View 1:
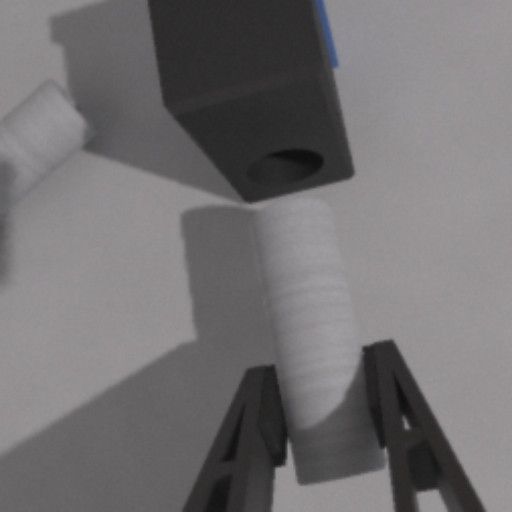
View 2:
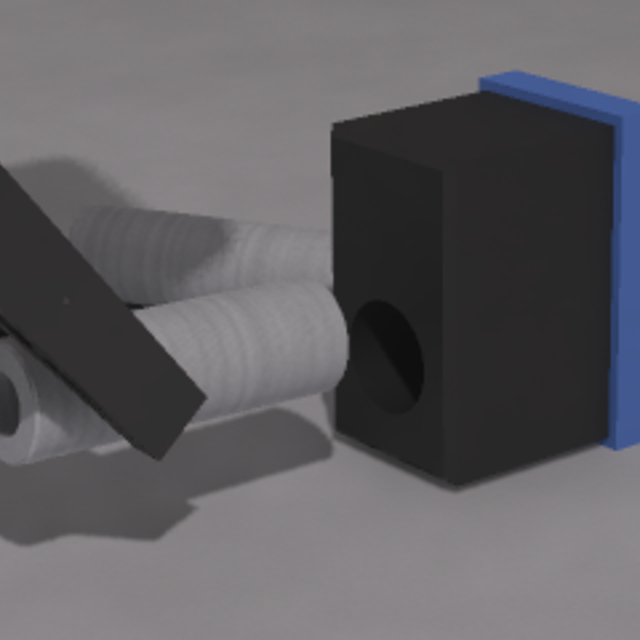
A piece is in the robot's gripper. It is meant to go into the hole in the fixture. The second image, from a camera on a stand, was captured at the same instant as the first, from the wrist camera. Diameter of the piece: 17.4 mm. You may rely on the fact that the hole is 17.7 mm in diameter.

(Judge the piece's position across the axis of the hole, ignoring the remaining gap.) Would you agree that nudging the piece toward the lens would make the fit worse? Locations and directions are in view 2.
Yes
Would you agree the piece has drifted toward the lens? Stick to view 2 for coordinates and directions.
Yes
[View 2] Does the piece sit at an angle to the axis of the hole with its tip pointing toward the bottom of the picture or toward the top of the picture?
down
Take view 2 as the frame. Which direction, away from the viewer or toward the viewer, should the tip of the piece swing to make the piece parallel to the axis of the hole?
toward
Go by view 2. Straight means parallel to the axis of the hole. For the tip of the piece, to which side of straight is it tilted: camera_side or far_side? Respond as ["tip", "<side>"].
["tip", "far_side"]
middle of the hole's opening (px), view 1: (285, 168)
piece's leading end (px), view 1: (289, 217)
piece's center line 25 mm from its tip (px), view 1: (313, 331)
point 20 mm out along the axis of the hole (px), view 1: (301, 251)
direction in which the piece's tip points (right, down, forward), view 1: [-0.20, -0.95, 0.24]
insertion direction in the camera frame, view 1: [-0.18, -0.96, 0.19]
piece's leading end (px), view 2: (310, 334)
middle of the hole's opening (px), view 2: (386, 357)
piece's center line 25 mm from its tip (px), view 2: (173, 365)
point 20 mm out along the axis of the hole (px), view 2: (280, 387)
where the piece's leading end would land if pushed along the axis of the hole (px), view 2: (385, 314)
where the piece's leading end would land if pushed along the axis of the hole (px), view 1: (277, 155)
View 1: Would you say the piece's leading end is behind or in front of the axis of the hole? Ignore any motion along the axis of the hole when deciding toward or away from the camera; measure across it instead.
in front
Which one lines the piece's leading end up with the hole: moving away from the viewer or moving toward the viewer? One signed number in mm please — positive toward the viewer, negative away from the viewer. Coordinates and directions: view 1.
-6.7
